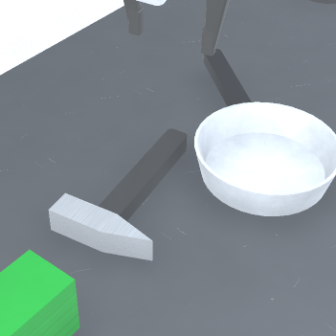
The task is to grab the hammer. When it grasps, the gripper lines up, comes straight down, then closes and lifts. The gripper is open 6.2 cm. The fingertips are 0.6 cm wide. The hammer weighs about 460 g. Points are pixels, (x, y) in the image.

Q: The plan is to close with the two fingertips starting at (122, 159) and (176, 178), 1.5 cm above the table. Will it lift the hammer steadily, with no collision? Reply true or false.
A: false
